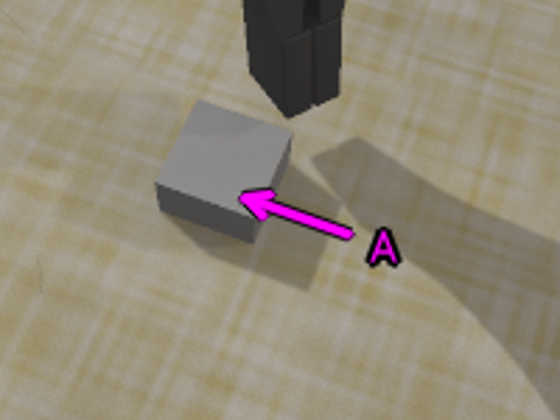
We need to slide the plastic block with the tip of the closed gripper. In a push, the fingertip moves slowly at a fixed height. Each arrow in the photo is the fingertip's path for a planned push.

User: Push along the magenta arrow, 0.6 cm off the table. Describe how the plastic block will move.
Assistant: It slides, and turns clockwise by about 25° (seen from above).
